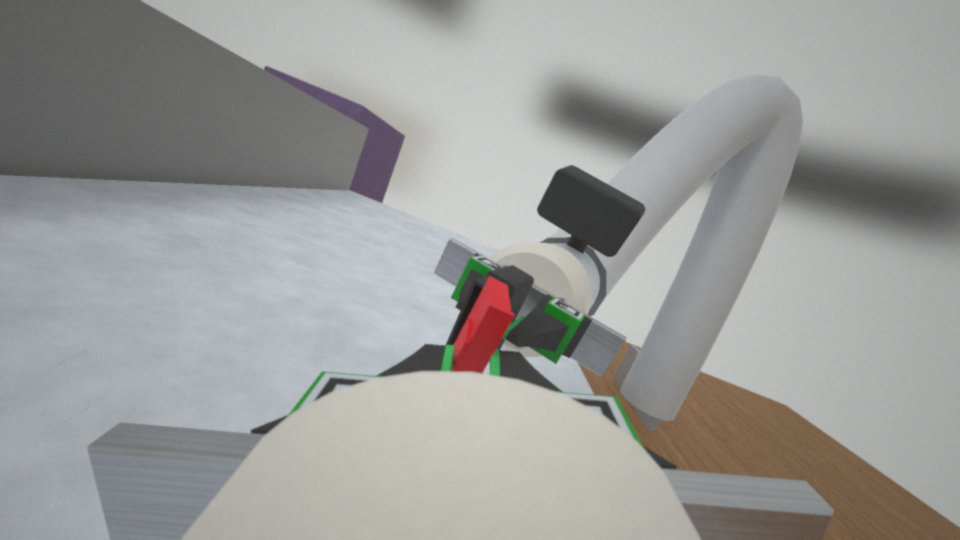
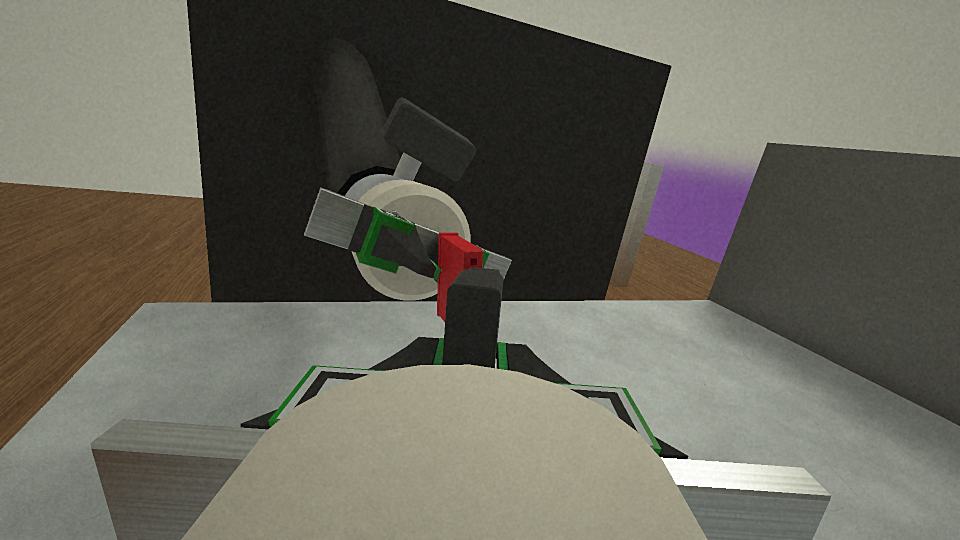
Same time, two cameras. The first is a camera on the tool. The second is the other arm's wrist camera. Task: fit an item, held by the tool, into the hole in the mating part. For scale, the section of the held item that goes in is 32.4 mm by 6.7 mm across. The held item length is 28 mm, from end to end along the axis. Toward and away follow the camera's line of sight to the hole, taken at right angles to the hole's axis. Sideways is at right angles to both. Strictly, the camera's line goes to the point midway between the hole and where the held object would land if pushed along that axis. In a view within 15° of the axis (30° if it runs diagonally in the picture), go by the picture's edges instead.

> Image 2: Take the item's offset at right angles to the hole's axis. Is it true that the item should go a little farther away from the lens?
Yes
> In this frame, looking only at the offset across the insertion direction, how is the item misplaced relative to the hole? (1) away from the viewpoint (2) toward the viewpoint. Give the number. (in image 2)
2
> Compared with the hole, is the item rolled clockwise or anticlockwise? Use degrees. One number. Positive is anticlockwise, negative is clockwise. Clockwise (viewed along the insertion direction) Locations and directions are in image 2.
-3
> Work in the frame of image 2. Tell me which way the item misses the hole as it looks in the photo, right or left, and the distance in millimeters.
Left, 5.2 millimeters
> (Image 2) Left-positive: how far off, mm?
5.2 mm
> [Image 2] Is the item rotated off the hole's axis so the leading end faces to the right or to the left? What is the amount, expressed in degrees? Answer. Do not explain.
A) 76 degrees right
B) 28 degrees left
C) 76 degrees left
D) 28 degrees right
D
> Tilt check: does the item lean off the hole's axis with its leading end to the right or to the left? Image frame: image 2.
right
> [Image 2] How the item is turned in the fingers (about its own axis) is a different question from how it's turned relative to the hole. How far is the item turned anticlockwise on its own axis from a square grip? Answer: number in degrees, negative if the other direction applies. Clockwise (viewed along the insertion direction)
-21
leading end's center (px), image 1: (477, 320)
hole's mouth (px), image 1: (466, 328)
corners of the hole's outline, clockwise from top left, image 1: (475, 284), (492, 294), (457, 370), (442, 358)
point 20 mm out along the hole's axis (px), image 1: (433, 344)
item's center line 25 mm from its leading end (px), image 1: (474, 357)
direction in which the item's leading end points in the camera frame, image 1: [0.02, -0.28, 0.96]
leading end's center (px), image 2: (471, 298)
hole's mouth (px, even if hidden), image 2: (480, 321)
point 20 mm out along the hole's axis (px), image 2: (485, 304)
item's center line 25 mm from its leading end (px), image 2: (448, 276)
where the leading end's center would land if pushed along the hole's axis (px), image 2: (470, 300)
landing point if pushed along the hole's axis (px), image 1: (481, 318)
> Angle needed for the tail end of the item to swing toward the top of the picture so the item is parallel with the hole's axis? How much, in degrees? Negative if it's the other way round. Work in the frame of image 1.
21
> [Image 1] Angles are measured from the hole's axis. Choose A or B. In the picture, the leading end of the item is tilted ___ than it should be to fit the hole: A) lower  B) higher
B
